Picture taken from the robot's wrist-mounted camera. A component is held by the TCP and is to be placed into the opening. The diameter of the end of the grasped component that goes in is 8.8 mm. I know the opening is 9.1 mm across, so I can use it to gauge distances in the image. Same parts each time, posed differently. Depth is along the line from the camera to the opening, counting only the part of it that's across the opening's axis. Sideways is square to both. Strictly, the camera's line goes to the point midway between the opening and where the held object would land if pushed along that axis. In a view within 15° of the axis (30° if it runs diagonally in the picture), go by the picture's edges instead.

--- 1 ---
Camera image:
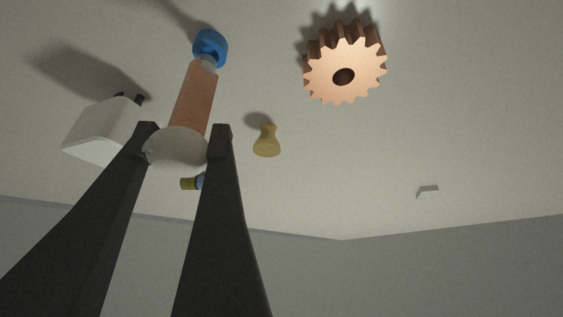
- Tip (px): (207, 61)
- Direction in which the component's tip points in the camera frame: [0.02, -0.88, 0.48]

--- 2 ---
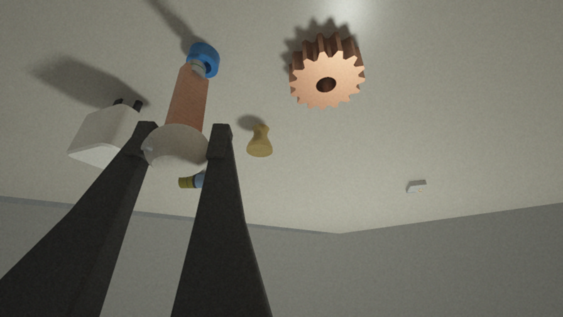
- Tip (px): (196, 67)
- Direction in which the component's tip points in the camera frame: [-0.11, -0.83, 0.54]

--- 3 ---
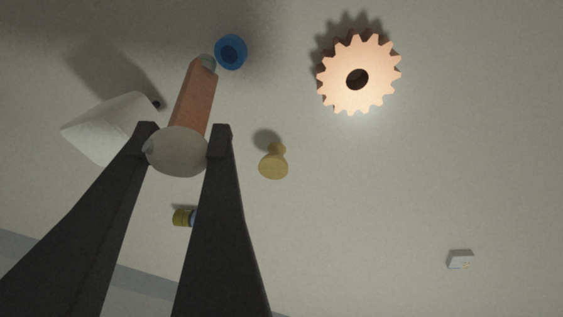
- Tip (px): (207, 61)
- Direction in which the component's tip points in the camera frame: [0.02, -0.88, 0.48]

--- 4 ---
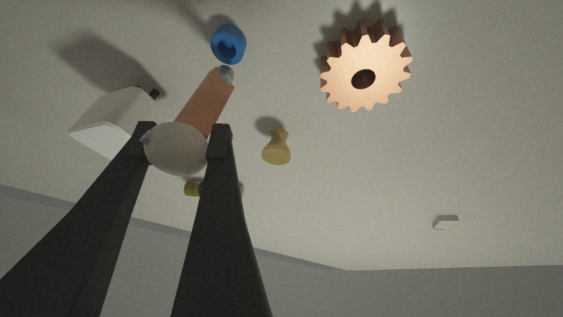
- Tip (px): (226, 72)
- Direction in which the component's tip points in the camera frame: [0.17, -0.79, 0.59]

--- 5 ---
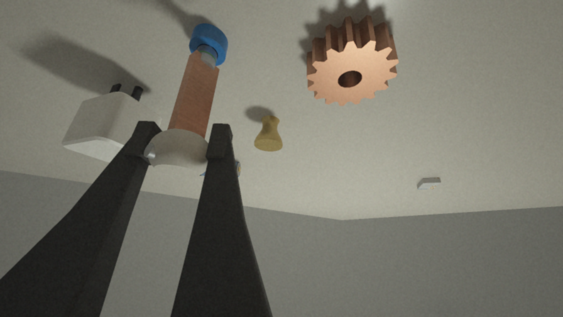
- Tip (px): (207, 53)
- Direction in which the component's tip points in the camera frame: [0.05, -0.93, 0.38]

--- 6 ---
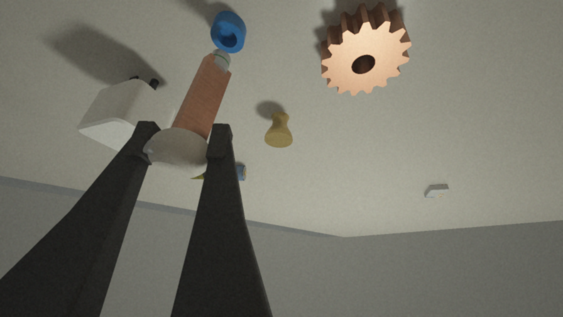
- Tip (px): (221, 56)
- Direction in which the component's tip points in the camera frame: [0.17, -0.90, 0.41]

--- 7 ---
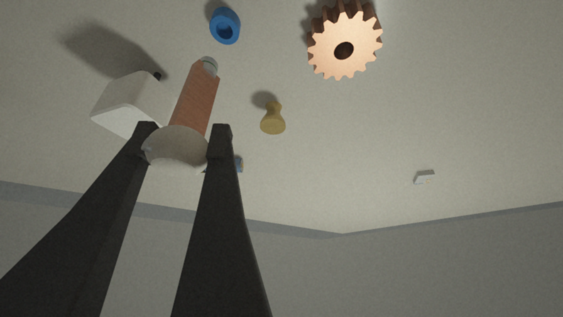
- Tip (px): (209, 64)
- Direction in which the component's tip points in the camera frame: [0.03, -0.86, 0.51]

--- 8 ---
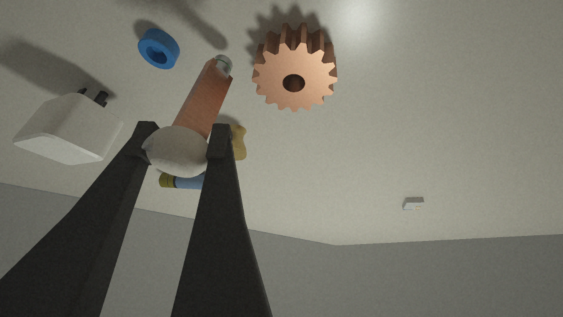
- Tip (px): (223, 62)
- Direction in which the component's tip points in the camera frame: [0.18, -0.86, 0.47]
